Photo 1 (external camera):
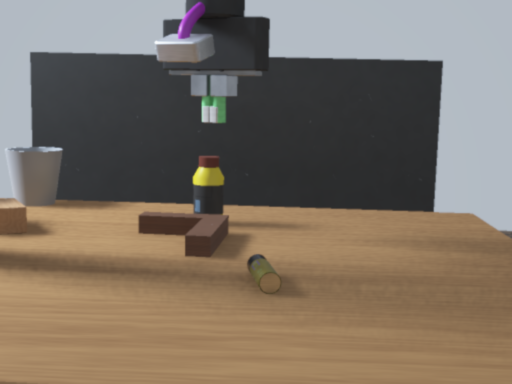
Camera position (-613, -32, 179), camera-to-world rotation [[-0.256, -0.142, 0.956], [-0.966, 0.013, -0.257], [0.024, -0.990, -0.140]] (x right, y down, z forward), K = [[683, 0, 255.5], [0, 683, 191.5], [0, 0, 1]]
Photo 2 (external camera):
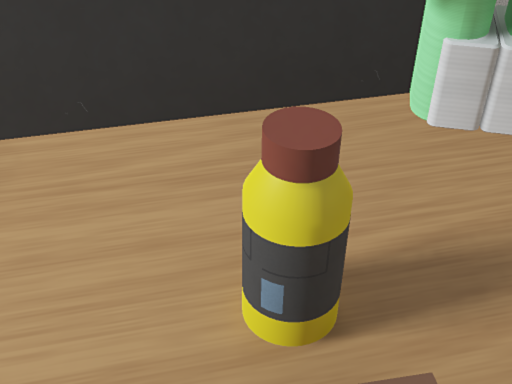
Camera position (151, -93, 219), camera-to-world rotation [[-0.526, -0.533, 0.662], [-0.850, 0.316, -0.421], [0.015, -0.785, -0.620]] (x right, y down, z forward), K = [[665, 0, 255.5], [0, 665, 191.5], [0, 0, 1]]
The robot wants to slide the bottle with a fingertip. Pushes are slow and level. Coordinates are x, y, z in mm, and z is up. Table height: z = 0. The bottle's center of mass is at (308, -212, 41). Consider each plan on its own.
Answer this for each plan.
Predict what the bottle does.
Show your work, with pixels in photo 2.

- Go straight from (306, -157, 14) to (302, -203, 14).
Center of mass: (294, 237)
Path: (177, 341) to (282, 303)
The push is 14 mm up, and the edge of the base is 21 mm past the center of mass.
Tipping takes table friction over about 1.5, and most tables have less.
Answer: It slides along, and stays upright.

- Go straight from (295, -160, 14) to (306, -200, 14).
Center of mass: (294, 237)
Path: (195, 359) to (270, 301)
The push is 14 mm up, and the edge of the base is 21 mm past the center of mass.
Tipping takes table friction over about 1.5, and most tables have less.
Answer: It slides along, and stays upright.
